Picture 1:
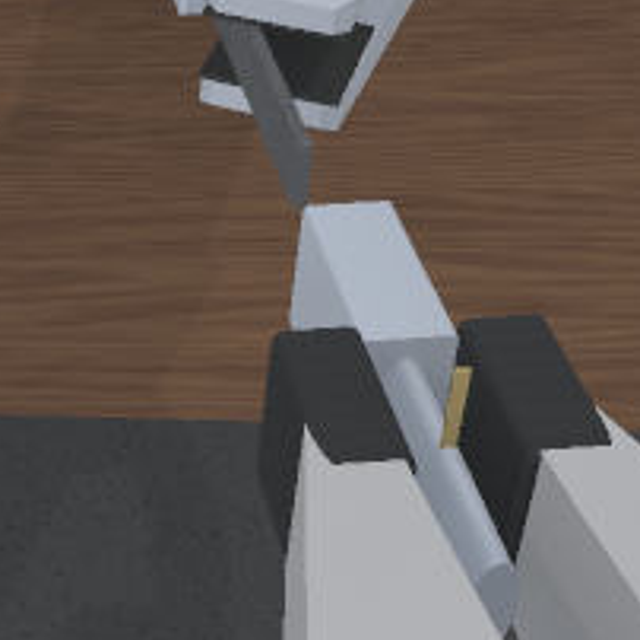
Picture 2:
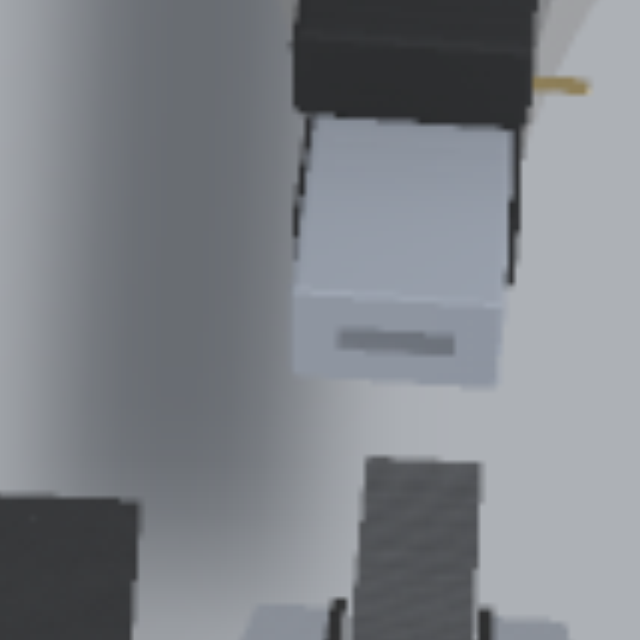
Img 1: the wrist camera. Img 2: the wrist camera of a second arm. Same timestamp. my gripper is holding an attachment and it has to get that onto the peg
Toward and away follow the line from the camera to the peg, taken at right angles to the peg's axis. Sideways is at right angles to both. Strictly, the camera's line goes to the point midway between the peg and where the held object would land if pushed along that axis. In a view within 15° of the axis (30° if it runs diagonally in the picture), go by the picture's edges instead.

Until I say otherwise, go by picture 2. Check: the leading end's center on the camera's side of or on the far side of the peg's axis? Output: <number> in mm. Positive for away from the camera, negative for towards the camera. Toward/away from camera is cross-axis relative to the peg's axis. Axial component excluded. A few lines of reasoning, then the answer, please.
Picture 2: leading end at x=395, y=342, peg at x=423, y=467
Picture 1: leading end at x=338, y=262, peg at x=303, y=177
Let g be the gap along the axis, d the offset away from picture 2's camera, and s the offset to the right in picture 2
s ≈ -2.7 mm
In picture 2 it looks 9.1 mm out along the axis: 0.74 g - 0.67 d - 0.01 s = 9.1
In picture 1 it looks -0.2 mm across the axis (right is positive): -0.92 d + 0.39 s = -0.2
Solving: g = 11.4 mm, d = -0.9 mm
=> -0.9
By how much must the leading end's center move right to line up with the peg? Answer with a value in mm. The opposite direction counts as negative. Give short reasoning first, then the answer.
Leading end at x=395, y=342, peg at x=423, y=467
Gap along the axis ≈ 11.3 mm
Pushed straight on, it lands at x=386, y=455
Its miss has a component of 38.5 px left
Scale that way ≈ 14.35 px/mm
Offset = 38.5 / 14.35 = 2.7 mm
=> 2.7
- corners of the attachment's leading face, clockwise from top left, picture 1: x=302, y=204, x=391, y=198, x=372, y=317, x=288, y=323
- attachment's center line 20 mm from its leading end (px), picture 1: x=397, y=396
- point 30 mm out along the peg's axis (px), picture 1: x=385, y=366
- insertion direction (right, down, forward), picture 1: [-0.07, -0.55, 0.83]
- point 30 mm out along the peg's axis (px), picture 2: x=443, y=189
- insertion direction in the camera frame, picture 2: [-0.01, 0.75, -0.66]
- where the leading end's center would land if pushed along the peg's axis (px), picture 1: x=310, y=197
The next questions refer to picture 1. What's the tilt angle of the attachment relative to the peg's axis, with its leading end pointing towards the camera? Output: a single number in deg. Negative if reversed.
0
